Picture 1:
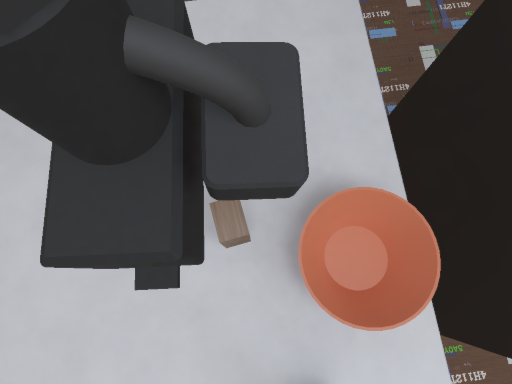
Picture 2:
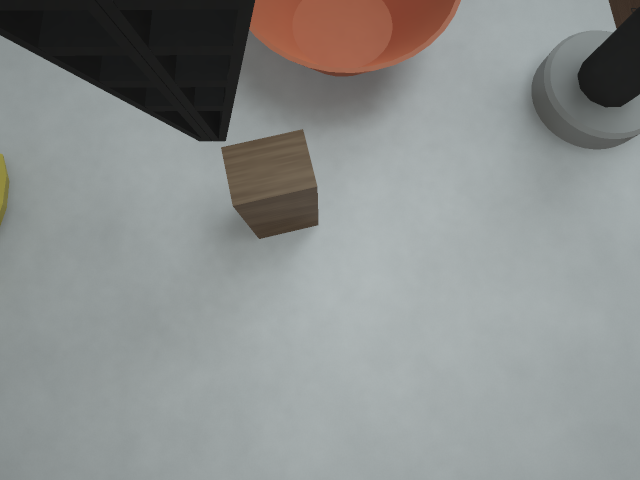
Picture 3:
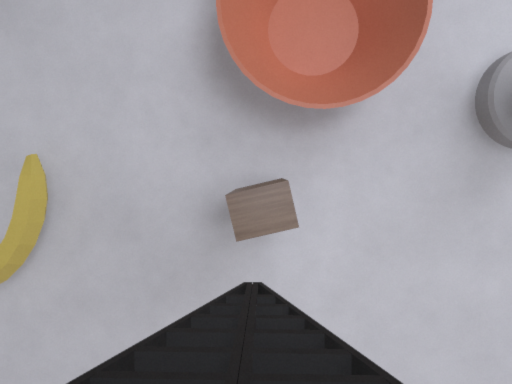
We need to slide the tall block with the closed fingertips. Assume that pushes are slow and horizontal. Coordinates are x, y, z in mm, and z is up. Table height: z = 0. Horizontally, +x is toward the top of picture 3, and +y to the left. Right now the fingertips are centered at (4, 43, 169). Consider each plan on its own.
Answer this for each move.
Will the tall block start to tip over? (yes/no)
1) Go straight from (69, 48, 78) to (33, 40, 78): yes
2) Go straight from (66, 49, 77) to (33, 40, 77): yes
